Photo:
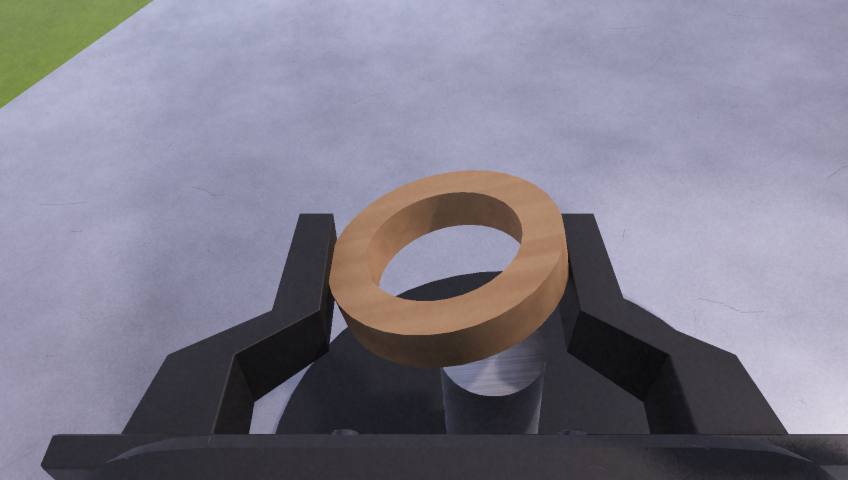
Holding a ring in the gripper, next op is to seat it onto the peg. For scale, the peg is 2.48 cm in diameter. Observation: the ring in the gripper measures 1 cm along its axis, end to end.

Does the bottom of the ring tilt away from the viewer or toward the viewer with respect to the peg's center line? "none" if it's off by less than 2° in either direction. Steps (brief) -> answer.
If it were straight, the ring would be seen about 41° from end-on
It's seen about 47° from end-on
Its back end leans 47 - 41 = 6° away from the viewer, so its bottom points toward the viewer
=> Toward
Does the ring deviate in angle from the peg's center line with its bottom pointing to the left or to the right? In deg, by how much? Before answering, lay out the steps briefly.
Bottom at (452, 275)
10 mm back along its center line: (442, 243)
If it were straight, that would be at (450, 244)
The difference has a component of 7.8 px to the left
At about 4.56 px/mm, that's 7.8 / 4.56 = 1.7 mm
Its back end leans asin(1.7 / 10) = 10° that way, so its bottom points to the right
=> Right, 10°
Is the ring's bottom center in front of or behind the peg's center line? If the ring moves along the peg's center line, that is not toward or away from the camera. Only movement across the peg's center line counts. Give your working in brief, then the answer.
Bottom at (452, 275), peg at (492, 348)
Gap along the axis ≈ 13.2 mm
Pushed straight on, it lands at (454, 310)
Its miss has a component of 38.7 px away from the viewer
Scale that way ≈ 3.42 px/mm
Offset = 38.7 / 3.42 = 11.3 mm
=> Behind
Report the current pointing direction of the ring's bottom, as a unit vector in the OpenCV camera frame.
[0.24, 0.74, 0.63]
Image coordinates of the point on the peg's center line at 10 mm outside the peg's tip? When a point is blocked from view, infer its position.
(492, 322)
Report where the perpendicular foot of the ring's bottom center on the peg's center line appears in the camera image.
(492, 313)
